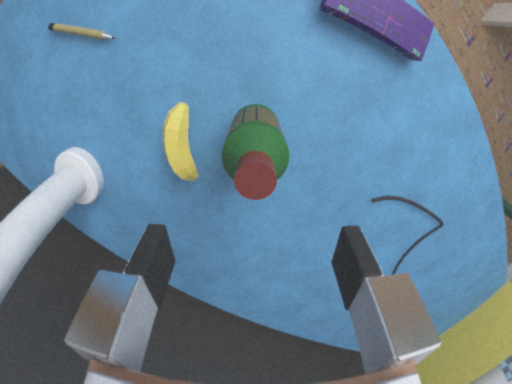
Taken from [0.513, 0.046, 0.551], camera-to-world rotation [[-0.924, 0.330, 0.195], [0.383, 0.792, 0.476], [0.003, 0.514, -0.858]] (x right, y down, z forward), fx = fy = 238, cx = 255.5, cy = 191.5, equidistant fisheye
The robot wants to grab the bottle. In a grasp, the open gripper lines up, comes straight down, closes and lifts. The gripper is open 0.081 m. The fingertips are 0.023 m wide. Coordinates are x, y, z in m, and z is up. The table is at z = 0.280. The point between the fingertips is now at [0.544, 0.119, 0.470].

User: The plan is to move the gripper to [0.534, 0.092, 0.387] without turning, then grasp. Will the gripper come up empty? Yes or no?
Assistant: Yes
